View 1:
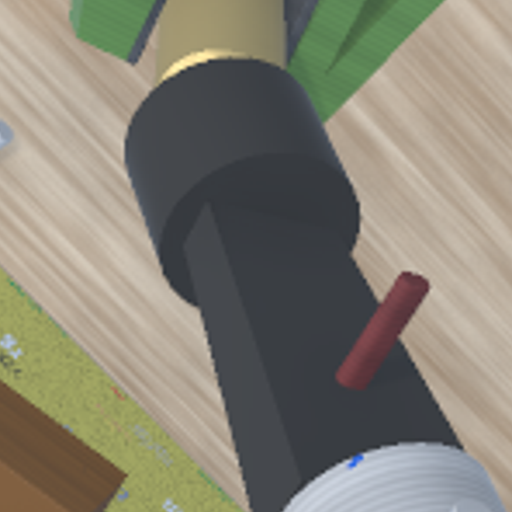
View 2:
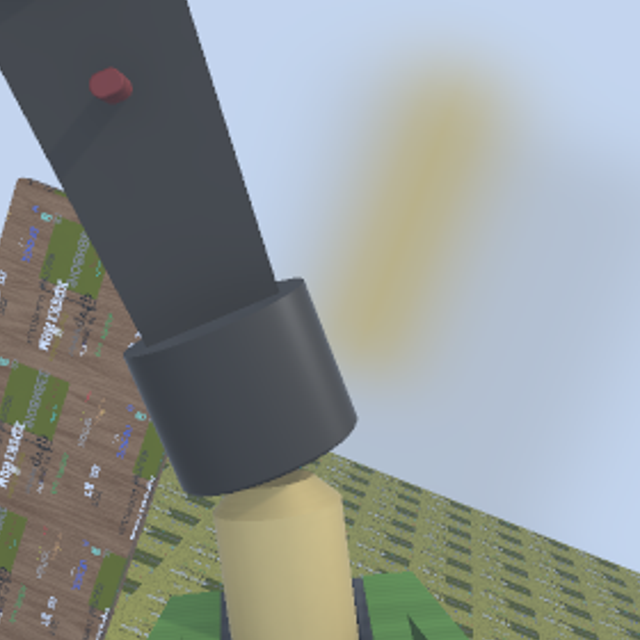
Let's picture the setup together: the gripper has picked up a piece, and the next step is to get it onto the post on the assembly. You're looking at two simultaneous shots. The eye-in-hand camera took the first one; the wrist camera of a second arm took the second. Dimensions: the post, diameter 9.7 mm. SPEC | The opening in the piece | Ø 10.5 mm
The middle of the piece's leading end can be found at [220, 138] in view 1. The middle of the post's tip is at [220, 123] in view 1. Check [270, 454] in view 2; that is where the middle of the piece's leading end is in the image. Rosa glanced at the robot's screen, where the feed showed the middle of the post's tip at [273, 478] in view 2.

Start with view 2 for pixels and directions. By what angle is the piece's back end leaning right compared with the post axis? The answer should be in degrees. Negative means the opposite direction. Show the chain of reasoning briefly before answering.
Leading end at [270, 454]
30 mm back along its center line: [104, 56]
If it were straight, that would be at [212, 31]
The difference has a component of 109.5 px left
At about 14.66 px/mm, that's 109.5 / 14.66 = 7.5 mm
Its back end leans asin(7.5 / 30) = 14° that way, so its leading end points right
Answer: -14

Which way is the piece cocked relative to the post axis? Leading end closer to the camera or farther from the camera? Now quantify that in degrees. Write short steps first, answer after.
If it were straight, the piece would be seen about 80° from end-on
It's seen about 75° from end-on
Its back end leans 80 - 75 = 5° closer to the camera, so its leading end points farther from the camera
Answer: 5 degrees farther
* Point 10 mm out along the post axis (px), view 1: [219, 209]
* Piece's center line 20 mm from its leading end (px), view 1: [298, 327]
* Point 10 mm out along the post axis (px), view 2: [255, 345]
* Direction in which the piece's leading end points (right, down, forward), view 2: [0.38, 0.89, 0.27]
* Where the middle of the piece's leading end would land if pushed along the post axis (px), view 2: [273, 478]
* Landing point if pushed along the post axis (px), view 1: [220, 123]

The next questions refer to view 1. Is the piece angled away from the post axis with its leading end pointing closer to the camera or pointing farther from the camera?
Closer

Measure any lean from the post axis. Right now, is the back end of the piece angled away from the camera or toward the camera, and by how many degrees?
Away from the camera, 2 degrees
